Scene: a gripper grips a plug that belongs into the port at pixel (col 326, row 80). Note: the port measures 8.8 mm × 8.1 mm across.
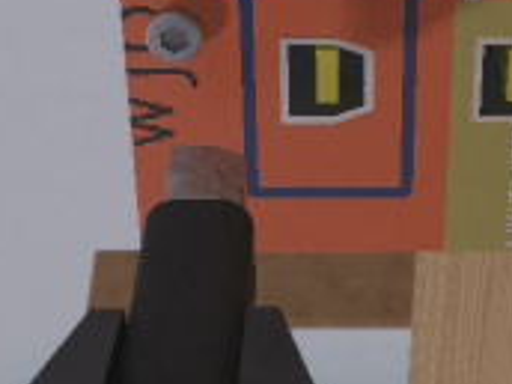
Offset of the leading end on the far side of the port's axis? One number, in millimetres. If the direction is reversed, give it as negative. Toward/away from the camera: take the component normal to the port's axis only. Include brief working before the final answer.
Leading end at (209, 177), port at (326, 80)
Gap along the axis ≈ 10.1 mm
Pushed straight in, it lands at (216, 121)
Its miss has a component of 46.4 px further from the camera
Scale that way ≈ 7.97 px/mm
Offset = 46.4 / 7.97 = 5.8 mm
=> 5.8

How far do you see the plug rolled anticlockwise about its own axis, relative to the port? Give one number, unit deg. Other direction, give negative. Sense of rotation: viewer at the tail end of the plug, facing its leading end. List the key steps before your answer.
Across its leading end, its midline runs from (173, 177) to (246, 176)
Matched to the port, that would run from (173, 177) to (246, 176)
So it's rolled about 0°
=> 0
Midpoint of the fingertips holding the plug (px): (189, 361)
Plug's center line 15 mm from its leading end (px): (199, 273)
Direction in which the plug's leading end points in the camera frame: [0.01, -0.49, 0.87]
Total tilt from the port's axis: 0°
